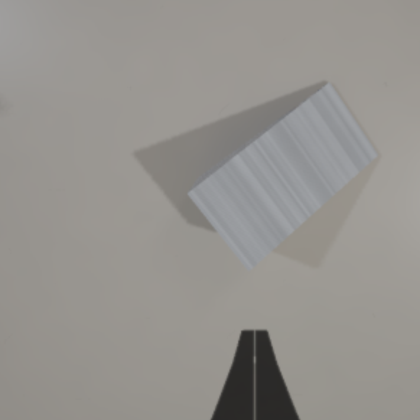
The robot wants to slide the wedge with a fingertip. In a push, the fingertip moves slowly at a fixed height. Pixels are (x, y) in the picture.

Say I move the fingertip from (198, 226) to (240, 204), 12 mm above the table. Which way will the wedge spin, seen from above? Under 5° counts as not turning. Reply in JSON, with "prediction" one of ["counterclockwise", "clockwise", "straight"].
{"prediction": "straight"}
